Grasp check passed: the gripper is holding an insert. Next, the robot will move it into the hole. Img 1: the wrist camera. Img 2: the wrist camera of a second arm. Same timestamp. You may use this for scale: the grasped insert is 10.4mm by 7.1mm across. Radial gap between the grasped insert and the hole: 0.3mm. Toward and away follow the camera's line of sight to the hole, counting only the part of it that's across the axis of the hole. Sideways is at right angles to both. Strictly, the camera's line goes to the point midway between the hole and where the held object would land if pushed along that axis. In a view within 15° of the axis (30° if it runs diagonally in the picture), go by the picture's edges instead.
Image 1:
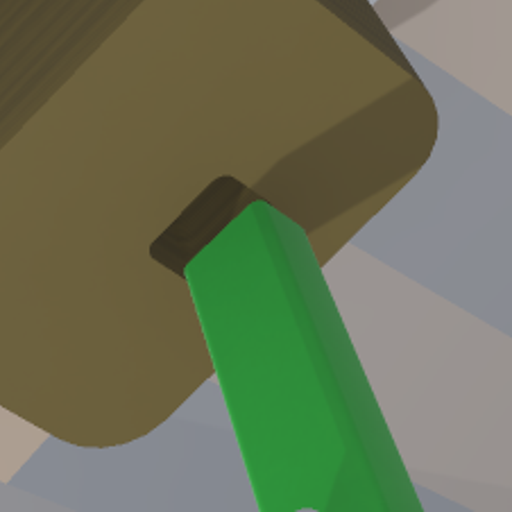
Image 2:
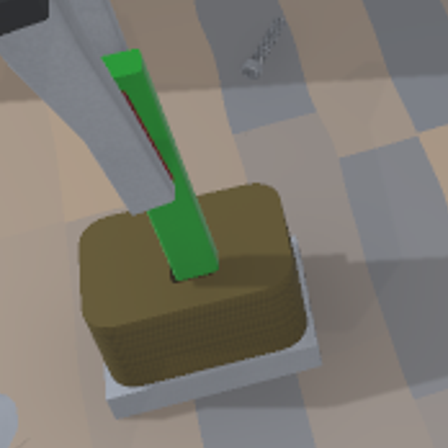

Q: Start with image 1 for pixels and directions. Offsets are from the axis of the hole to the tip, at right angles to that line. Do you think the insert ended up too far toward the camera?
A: No

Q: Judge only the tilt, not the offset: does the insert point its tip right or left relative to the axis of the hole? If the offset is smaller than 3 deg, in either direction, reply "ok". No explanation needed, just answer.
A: ok

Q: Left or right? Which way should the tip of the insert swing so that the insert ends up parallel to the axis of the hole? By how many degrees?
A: Left, 1 deg
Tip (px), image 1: (244, 252)
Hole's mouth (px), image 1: (212, 231)
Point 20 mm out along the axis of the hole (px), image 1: (270, 383)
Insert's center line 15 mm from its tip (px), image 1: (288, 370)
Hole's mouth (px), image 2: (192, 266)
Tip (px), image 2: (196, 264)
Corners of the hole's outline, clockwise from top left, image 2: (168, 259), (214, 248), (217, 273), (171, 284)
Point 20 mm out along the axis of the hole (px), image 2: (174, 214)
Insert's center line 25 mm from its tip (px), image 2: (170, 199)
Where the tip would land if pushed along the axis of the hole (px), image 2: (199, 271)
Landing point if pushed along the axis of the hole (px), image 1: (236, 232)

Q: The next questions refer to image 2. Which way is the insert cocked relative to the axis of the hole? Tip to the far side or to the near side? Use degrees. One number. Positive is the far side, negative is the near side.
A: 0
